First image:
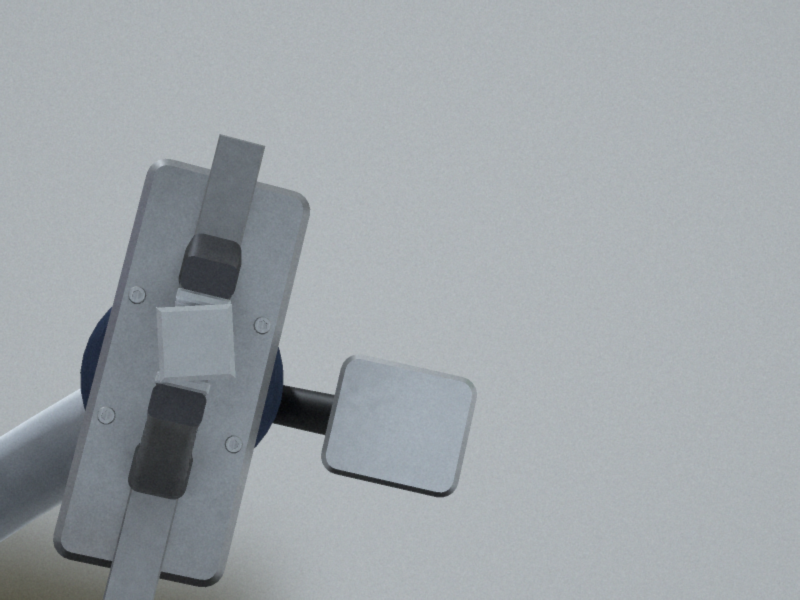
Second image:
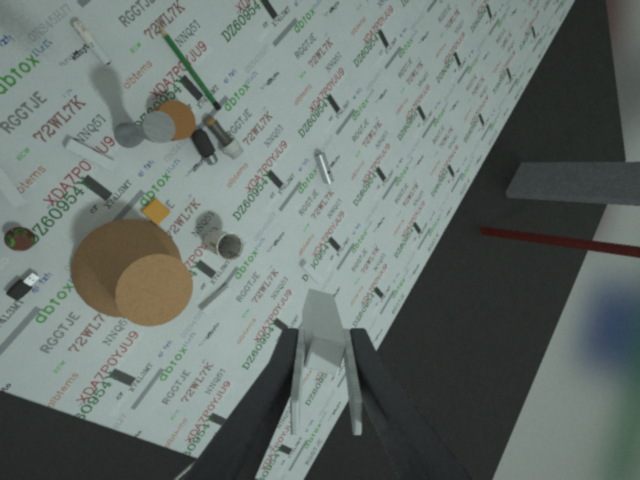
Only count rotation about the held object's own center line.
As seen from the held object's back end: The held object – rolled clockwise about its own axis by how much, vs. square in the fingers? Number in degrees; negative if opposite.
16.7
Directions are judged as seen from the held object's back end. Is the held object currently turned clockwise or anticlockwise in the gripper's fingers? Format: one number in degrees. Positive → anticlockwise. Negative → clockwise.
-16.7
